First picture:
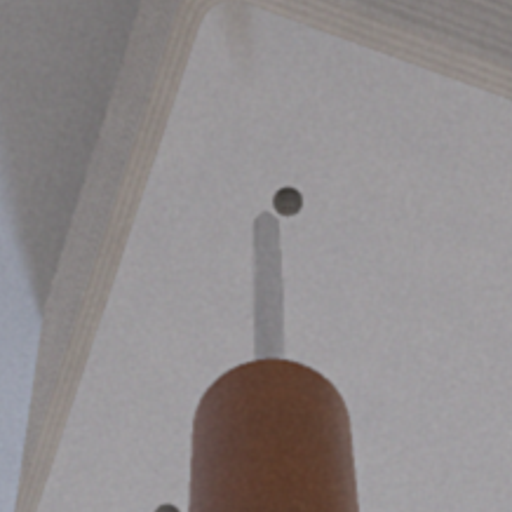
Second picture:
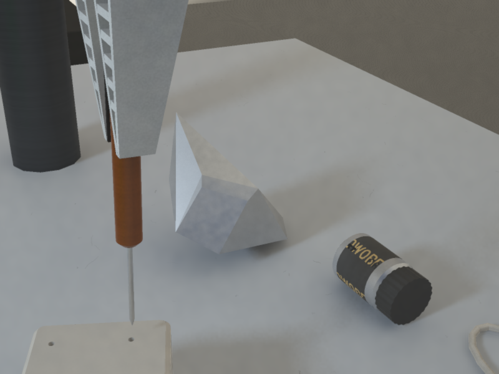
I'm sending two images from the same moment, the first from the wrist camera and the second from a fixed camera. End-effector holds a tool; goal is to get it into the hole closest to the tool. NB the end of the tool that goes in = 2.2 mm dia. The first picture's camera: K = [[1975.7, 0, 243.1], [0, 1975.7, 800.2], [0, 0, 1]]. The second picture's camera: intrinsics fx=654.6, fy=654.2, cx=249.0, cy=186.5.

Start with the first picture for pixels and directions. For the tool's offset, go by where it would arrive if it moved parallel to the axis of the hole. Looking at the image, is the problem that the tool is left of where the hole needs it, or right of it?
It's left of it.

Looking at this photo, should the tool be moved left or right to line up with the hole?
It should be moved right.

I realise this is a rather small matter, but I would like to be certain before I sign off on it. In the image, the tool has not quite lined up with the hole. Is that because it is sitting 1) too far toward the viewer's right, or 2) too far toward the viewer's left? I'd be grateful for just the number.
2

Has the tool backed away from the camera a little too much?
No

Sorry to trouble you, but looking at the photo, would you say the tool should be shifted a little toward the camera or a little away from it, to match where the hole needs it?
away

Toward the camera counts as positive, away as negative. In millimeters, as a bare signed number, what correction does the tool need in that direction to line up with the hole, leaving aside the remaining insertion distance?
-1.6

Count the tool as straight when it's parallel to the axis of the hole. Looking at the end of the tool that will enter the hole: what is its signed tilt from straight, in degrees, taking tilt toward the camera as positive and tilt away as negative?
-3°

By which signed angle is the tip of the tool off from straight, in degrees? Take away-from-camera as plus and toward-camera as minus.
+3°

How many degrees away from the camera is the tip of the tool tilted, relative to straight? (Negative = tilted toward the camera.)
3°
